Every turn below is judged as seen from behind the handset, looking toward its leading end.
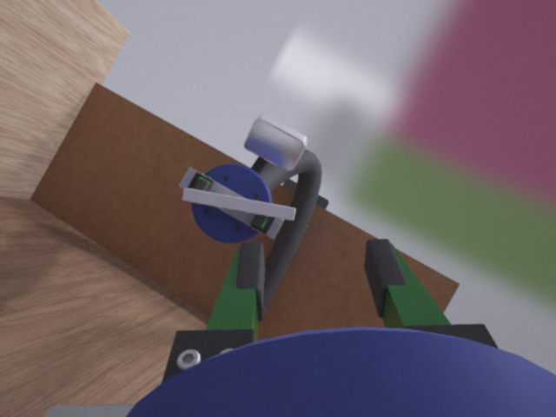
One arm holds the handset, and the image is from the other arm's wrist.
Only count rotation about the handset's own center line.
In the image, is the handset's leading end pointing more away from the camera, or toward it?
Toward

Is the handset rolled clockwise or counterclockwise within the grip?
Clockwise
